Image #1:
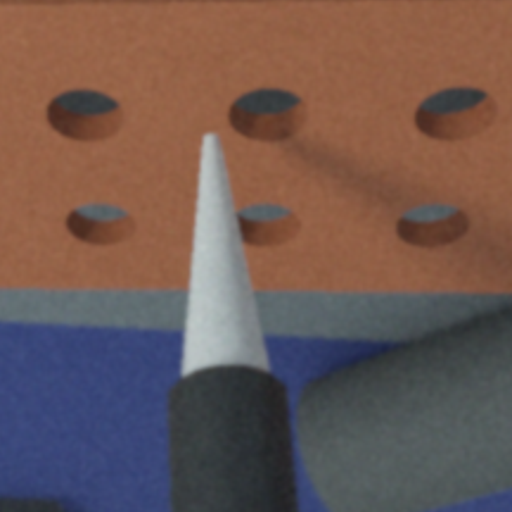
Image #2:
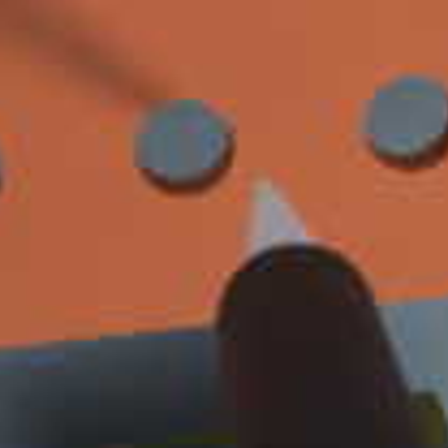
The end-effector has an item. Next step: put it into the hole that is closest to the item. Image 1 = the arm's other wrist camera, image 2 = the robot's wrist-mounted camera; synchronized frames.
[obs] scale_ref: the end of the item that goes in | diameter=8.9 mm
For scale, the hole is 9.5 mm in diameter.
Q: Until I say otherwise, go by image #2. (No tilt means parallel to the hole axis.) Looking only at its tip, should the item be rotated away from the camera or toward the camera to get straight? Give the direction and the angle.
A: Toward the camera, 6°
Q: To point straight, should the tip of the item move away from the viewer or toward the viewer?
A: toward
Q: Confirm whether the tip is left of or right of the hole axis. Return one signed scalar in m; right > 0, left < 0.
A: 0.0060
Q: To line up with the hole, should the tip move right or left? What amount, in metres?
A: 0.0060 m left
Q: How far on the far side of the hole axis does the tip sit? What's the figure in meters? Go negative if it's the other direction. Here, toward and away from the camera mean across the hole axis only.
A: 0.0036
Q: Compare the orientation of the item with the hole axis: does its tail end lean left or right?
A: left
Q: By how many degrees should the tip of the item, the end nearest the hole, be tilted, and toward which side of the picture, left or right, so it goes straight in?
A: 2° to the left
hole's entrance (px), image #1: [268, 115]
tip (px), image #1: [211, 138]
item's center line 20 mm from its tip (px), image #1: [221, 295]
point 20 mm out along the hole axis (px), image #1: [273, 254]
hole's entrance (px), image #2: [184, 148]
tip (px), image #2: [264, 189]
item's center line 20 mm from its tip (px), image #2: [284, 269]
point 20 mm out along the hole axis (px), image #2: [207, 240]
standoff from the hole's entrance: 0.0057 m
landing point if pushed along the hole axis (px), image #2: [256, 164]
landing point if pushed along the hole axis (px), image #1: [212, 102]
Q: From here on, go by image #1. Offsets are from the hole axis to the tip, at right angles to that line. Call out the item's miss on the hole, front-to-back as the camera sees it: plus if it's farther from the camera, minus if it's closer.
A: -2.5 mm
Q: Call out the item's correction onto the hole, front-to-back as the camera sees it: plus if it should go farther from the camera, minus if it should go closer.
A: +2.5 mm
